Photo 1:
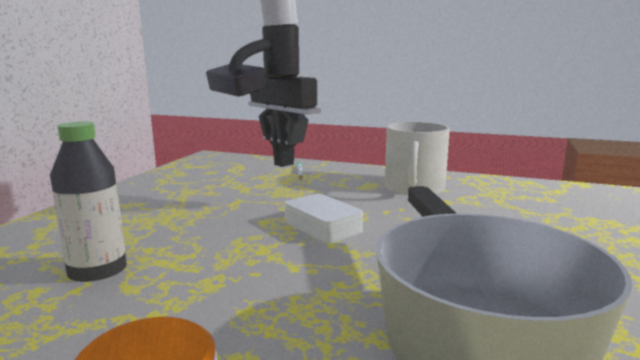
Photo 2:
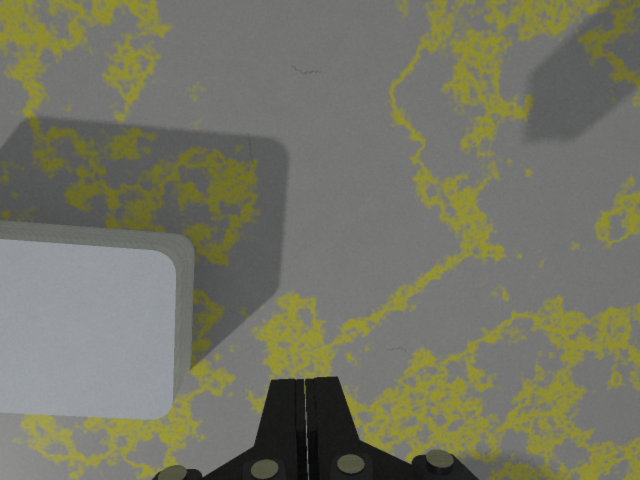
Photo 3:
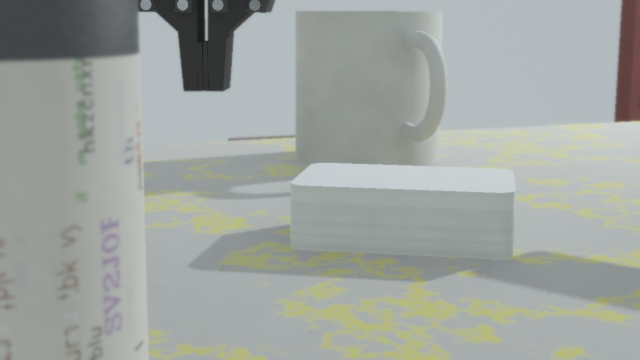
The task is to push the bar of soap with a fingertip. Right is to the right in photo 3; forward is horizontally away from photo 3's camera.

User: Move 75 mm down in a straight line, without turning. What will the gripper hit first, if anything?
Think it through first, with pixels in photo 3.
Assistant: Path of the gripper's tip: [207, 89] to [209, 261]
Height above the table: 60 mm to -15 mm
After 60 mm, a finger hits the table at [201, 233].
Answer: The table
